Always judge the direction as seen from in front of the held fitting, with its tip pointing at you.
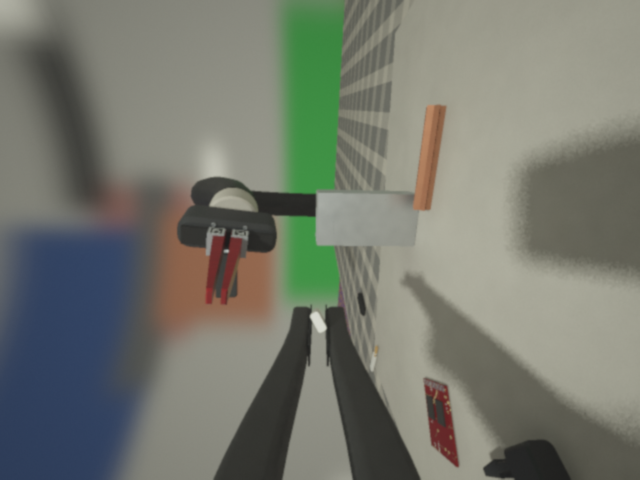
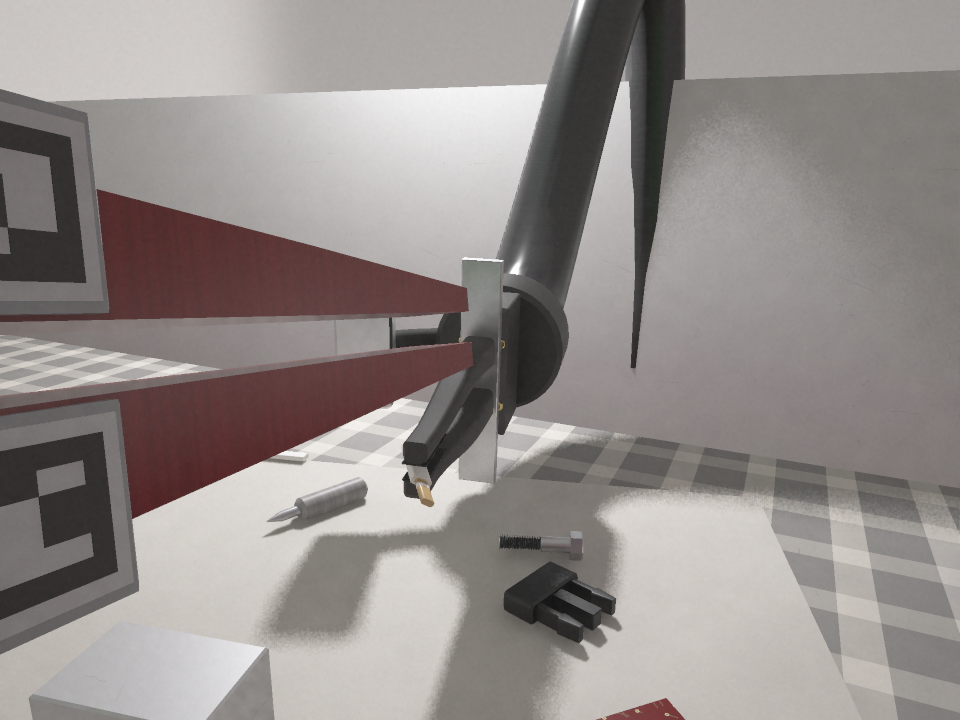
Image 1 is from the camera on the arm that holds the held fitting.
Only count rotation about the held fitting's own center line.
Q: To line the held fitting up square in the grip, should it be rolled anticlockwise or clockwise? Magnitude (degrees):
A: anticlockwise, 30°

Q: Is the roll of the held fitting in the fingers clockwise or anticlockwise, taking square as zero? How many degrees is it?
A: clockwise, 30°
